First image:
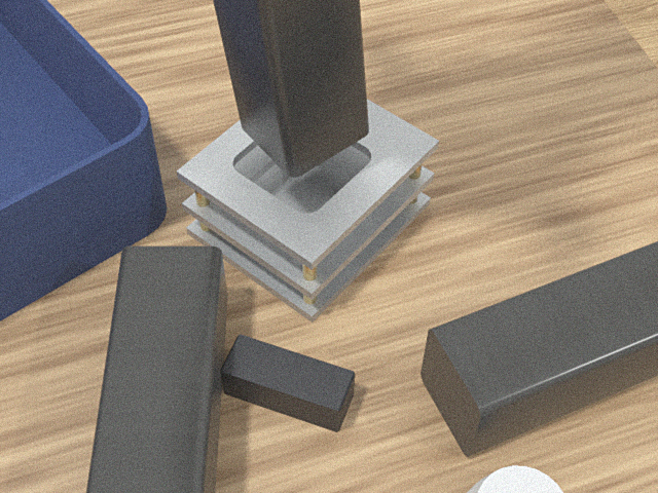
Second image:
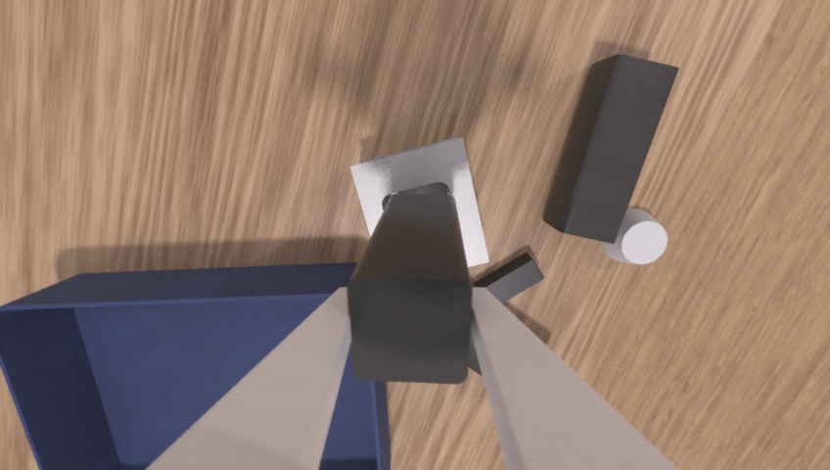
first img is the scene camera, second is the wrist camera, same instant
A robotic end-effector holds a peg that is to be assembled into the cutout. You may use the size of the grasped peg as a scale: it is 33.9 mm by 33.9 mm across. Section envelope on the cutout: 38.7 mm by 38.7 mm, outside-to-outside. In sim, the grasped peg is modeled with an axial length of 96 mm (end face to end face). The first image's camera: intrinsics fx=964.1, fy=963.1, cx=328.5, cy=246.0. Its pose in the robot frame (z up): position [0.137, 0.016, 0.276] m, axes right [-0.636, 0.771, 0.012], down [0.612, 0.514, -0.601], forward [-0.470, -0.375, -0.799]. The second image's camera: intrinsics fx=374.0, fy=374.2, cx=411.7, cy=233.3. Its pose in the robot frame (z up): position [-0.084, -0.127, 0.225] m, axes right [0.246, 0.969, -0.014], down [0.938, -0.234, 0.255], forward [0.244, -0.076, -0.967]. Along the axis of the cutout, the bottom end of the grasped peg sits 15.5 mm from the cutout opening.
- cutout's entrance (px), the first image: x=302, y=159
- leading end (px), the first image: x=304, y=127
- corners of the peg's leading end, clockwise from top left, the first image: x=237, y=124, x=315, y=78, x=373, y=131, x=292, y=180
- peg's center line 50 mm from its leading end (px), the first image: x=287, y=14
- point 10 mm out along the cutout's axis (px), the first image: x=302, y=140
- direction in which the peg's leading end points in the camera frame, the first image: [0.08, 0.59, 0.80]
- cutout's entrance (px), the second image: x=421, y=221
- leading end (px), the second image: x=421, y=225
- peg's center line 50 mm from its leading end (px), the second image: x=417, y=265
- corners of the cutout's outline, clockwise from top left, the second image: x=379, y=196, x=447, y=179, x=462, y=245, x=397, y=260
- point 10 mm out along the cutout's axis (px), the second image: x=421, y=225
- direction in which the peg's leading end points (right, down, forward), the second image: [0.06, -0.33, 0.94]
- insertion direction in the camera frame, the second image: [0.01, -0.26, 0.97]
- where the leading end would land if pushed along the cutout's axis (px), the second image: x=421, y=219
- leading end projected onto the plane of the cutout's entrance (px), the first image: x=305, y=158
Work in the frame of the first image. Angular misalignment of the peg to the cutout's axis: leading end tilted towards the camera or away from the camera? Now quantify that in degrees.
0°
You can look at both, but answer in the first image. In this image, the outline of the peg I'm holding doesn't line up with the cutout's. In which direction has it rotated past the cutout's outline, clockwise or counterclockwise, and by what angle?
Clockwise, 14°.
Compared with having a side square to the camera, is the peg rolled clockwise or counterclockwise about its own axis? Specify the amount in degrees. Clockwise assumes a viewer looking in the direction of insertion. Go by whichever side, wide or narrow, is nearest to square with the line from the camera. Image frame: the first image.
counterclockwise, 29°
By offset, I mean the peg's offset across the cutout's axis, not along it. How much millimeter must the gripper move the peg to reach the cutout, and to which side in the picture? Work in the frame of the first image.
0.9 mm to the left
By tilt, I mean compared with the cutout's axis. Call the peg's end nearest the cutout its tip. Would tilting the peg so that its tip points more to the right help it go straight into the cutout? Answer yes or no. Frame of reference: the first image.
no
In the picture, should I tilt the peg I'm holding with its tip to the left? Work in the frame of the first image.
Yes
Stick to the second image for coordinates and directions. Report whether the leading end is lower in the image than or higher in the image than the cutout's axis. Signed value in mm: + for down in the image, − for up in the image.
-1.1
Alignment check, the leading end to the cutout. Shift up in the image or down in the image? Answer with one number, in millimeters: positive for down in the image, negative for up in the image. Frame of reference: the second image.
1.1
